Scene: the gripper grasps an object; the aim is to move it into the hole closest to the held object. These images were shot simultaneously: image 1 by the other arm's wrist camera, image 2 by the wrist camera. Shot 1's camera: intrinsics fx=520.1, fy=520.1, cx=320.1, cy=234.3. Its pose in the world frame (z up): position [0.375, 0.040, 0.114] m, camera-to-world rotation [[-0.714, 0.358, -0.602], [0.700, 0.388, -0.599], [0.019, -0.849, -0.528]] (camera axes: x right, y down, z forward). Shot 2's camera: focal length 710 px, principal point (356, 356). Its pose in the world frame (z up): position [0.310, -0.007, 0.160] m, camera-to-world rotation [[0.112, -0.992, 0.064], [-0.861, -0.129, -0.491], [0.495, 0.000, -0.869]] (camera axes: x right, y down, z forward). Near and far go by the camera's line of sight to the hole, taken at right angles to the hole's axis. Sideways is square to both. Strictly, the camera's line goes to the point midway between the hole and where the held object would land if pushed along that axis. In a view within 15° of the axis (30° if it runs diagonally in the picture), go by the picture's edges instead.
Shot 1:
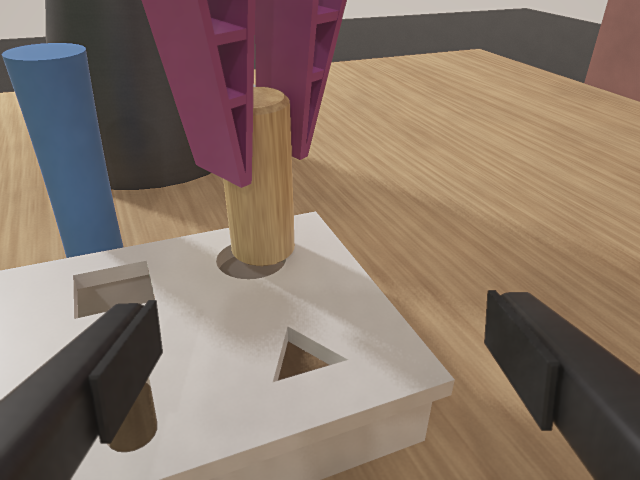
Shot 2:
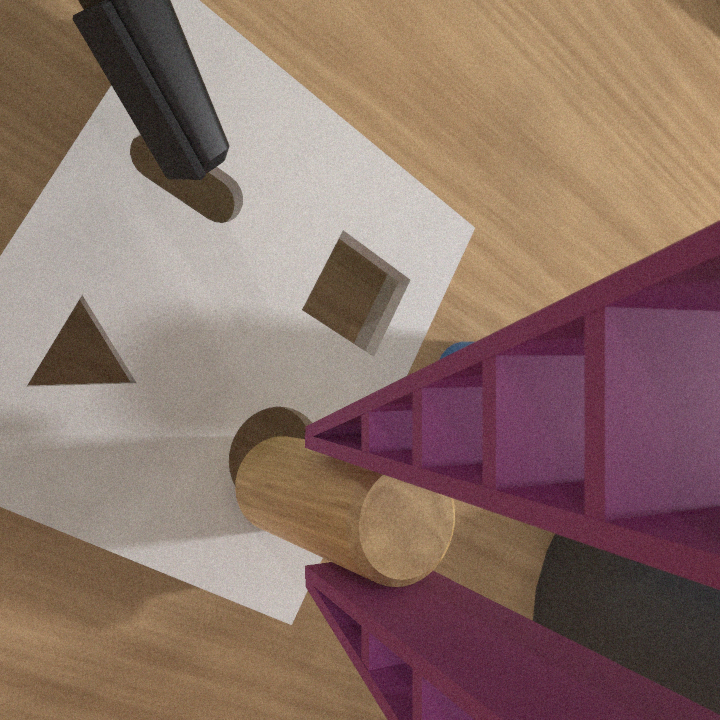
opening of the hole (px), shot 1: (251, 258)
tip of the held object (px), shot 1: (263, 250)
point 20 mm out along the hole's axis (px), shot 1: (247, 200)
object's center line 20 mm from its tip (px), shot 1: (259, 194)
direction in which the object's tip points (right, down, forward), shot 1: [0.00, 0.83, 0.55]
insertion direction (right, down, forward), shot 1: [-0.02, 0.85, 0.53]
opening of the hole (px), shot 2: (277, 457)
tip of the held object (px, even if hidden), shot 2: (277, 483)
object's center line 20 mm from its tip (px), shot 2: (320, 495)
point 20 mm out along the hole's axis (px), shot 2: (320, 471)
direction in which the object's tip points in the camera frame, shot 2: [-0.49, 0.04, 0.87]
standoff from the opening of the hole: 0.5 mm
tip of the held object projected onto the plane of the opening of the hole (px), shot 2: (276, 482)
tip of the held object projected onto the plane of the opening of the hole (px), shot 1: (263, 251)
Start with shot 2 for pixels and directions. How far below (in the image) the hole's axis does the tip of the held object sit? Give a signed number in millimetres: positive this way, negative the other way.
4.9
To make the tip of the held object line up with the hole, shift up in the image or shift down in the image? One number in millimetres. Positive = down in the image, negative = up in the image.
-4.9
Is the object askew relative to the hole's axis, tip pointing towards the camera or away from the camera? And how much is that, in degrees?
1° away
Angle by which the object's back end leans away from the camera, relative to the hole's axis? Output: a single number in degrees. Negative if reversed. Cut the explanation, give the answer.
-1
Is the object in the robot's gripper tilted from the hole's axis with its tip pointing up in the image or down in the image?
down
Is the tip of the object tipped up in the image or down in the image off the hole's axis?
down
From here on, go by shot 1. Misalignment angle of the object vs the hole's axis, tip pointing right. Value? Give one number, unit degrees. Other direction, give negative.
1
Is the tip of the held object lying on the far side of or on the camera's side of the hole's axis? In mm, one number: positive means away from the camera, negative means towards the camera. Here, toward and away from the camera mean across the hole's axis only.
3.6
